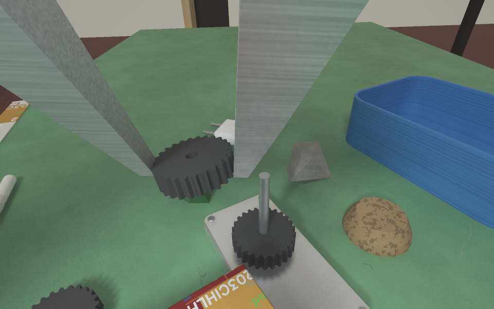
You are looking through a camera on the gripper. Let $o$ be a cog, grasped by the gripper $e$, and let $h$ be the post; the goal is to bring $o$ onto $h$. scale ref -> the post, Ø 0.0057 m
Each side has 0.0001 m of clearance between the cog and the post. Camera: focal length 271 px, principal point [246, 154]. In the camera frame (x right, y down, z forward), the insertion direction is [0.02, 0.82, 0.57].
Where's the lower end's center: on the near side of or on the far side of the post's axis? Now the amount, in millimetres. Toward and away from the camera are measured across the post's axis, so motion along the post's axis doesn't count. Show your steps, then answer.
Lower end at [197, 173], post at [264, 175]
Gap along the axis ≈ 5.1 mm
Pushed straight on, it lands at [198, 181]
Its miss has a component of 1.2 px to the near side
Scale that way ≈ 1.25 px/mm
Offset = 1.2 / 1.25 = 1.0 mm
Answer: Near side, 1.0 mm

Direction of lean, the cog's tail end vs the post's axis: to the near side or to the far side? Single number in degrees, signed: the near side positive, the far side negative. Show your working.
If it were straight, the cog would be seen about 53° from end-on
It's seen about 58° from end-on
Its tail end leans 58 - 53 = 5° to the far side, so its lower end points to the near side
Answer: -5

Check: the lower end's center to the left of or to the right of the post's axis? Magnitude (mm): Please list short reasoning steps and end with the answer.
Lower end at [197, 173], post at [264, 175]
Gap along the axis ≈ 5.1 mm
Pushed straight on, it lands at [198, 181]
Its miss has a component of 65.8 px left
Scale that way ≈ 1.97 px/mm
Offset = 65.8 / 1.97 = 33.4 mm
Answer: Left, 33.4 mm

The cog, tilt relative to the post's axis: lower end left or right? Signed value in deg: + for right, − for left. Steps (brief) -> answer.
Lower end at [197, 173]
10 mm back along its center line: [192, 156]
If it were straight, that would be at [194, 157]
The difference has a component of 3.0 px left
At about 2.13 px/mm, that's 3.0 / 2.13 = 1.4 mm
Its tail end leans asin(1.4 / 10) = 8° that way, so its lower end points right
Answer: +8
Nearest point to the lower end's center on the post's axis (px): [264, 167]
